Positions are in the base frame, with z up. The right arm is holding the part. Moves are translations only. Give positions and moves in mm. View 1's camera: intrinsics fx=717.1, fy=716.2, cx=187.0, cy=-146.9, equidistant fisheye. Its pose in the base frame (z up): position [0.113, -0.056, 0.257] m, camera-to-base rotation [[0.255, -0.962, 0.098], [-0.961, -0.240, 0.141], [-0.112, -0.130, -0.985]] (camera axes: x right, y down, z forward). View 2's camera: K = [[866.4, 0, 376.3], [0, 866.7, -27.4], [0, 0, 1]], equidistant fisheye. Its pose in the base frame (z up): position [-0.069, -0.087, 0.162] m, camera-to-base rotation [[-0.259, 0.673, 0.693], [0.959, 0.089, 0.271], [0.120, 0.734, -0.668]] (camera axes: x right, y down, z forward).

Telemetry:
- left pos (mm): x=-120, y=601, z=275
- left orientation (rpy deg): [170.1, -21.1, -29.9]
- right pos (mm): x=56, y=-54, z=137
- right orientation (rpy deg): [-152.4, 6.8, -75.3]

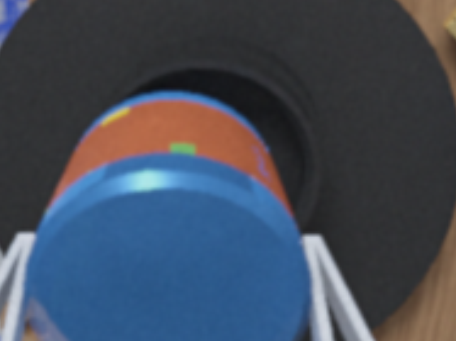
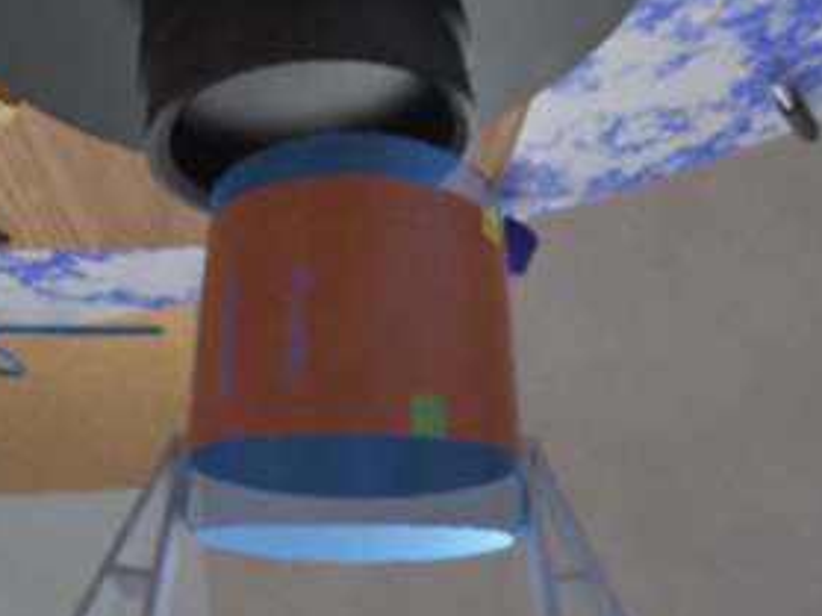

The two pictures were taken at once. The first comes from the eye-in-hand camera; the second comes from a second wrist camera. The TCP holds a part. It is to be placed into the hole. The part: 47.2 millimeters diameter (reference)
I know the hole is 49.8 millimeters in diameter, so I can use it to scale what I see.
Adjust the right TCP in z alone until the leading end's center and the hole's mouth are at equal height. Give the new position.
x=56, y=-54, z=127
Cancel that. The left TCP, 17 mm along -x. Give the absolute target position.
x=-137, y=601, z=275
